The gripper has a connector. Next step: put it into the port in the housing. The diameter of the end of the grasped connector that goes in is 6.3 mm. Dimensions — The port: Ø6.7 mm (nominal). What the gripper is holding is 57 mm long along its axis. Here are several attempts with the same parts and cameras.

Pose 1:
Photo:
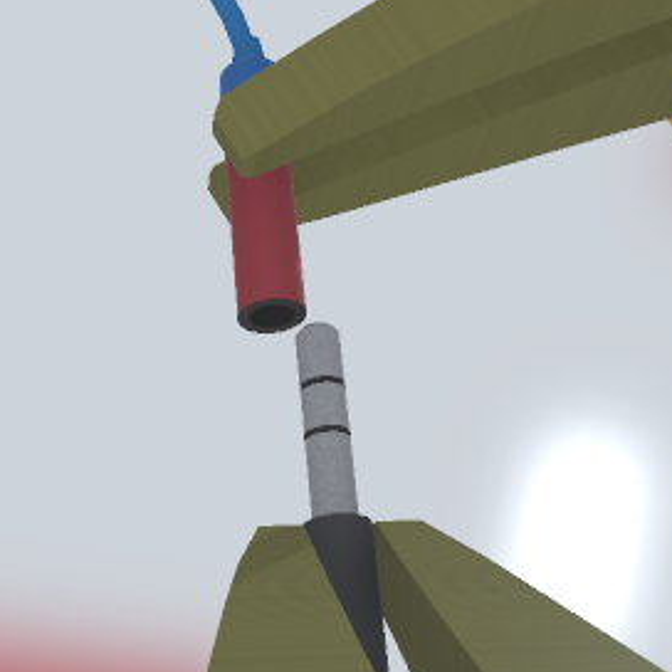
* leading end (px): (316, 329)
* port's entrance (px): (272, 316)
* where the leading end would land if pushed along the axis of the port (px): (315, 315)
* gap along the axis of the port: 2.4 mm

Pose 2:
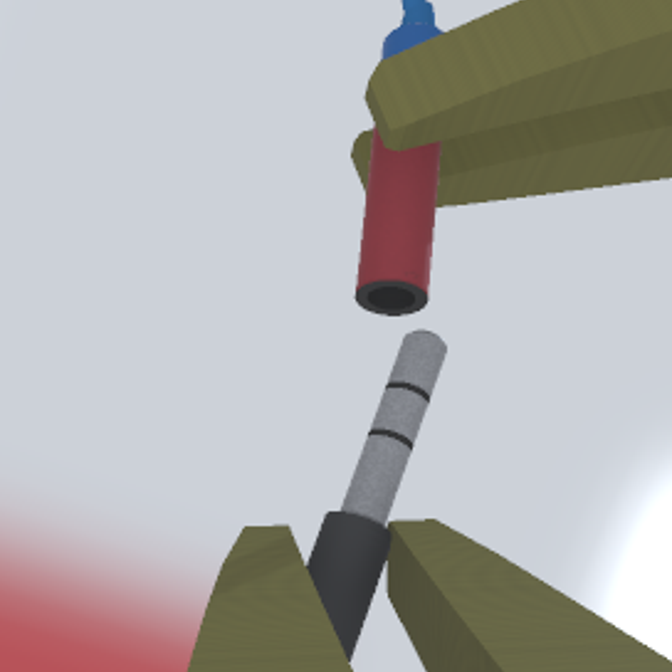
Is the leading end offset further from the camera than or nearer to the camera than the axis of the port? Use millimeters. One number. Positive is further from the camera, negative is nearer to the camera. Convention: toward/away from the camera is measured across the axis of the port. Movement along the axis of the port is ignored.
5.2
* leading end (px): (427, 338)
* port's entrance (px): (391, 298)
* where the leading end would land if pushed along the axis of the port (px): (429, 318)
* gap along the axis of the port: 3.2 mm

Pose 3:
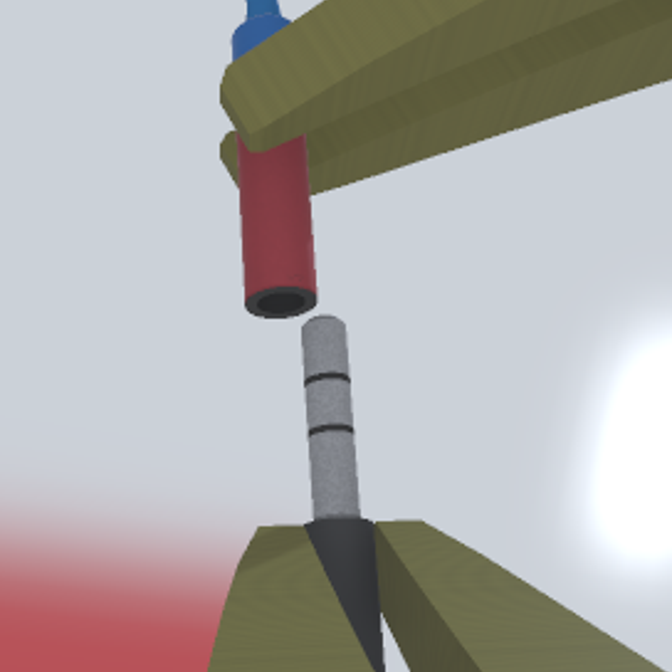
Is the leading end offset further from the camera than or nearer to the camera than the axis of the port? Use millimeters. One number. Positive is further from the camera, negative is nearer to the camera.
6.8
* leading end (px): (322, 321)
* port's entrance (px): (281, 303)
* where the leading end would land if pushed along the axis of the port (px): (322, 320)
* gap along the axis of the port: 0.2 mm

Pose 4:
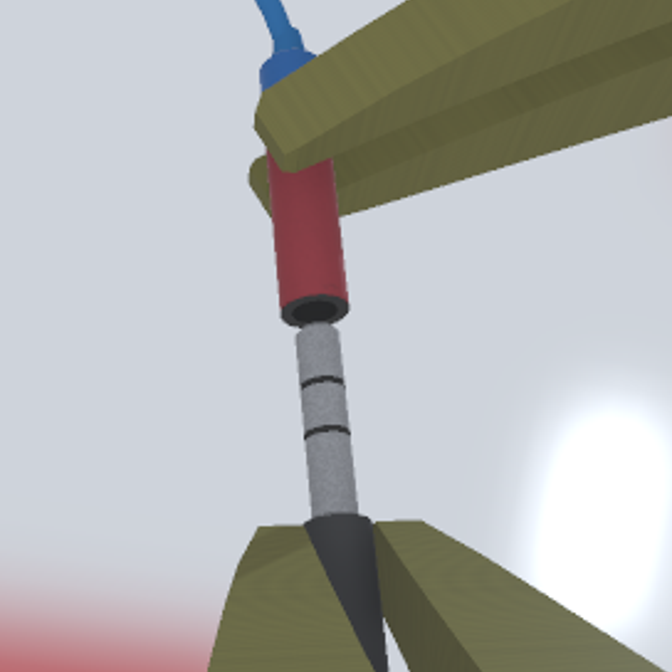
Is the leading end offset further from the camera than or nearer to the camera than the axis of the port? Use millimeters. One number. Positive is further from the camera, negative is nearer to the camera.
0.0
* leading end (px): (316, 329)
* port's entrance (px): (314, 311)
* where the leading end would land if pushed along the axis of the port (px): (314, 311)
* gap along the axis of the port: 2.9 mm

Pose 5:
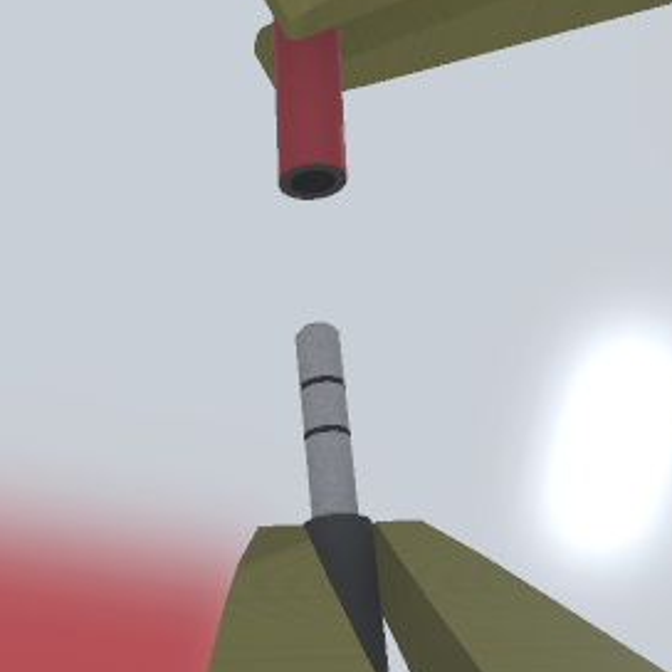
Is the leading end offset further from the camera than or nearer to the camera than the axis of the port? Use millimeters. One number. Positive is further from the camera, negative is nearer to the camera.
3.7
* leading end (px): (316, 329)
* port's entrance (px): (312, 182)
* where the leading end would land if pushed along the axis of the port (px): (310, 195)
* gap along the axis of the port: 21.9 mm

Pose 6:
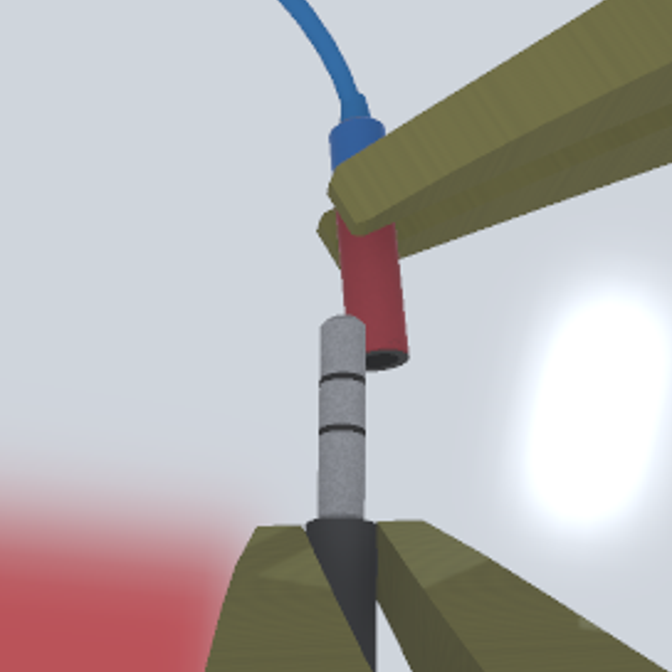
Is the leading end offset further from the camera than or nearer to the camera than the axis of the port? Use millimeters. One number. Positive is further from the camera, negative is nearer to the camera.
-32.4
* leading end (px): (342, 321)
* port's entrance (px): (379, 360)
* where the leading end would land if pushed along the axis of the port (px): (339, 286)
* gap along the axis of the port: 5.4 mm

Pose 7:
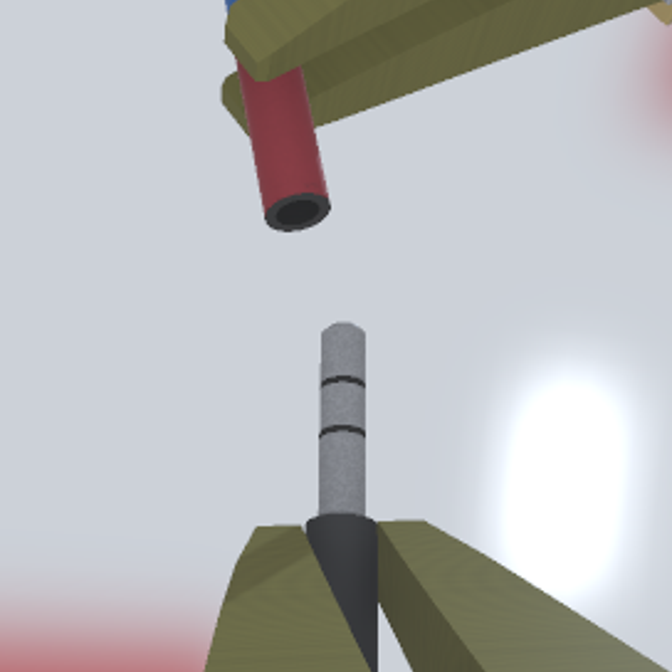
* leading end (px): (343, 329)
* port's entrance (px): (297, 212)
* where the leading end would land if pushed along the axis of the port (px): (318, 210)
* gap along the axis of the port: 20.5 mm

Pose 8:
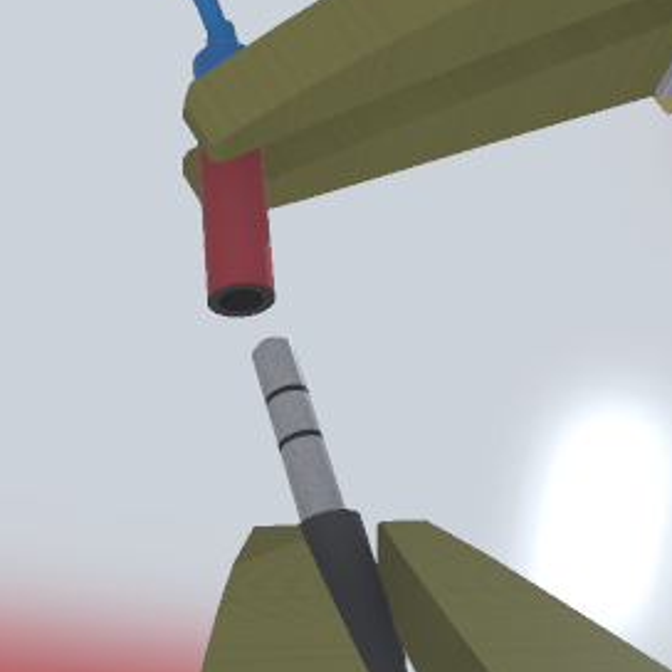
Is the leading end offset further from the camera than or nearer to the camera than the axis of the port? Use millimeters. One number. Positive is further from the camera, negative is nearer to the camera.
3.4
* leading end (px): (270, 345)
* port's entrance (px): (241, 300)
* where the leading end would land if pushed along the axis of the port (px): (267, 309)
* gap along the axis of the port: 6.1 mm
